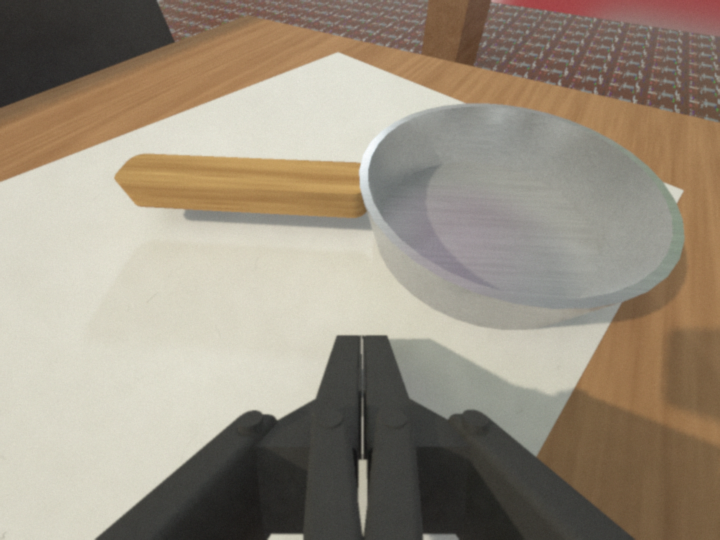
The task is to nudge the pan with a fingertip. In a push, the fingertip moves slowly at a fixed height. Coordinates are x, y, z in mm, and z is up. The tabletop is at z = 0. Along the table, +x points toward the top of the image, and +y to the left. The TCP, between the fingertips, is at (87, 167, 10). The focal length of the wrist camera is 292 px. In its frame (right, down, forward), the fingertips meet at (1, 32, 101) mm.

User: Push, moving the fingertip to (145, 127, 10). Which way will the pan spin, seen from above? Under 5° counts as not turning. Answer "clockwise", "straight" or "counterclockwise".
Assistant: straight

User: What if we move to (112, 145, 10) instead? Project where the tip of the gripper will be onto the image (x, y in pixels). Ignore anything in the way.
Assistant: (419, 298)

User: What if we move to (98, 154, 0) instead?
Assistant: (395, 341)
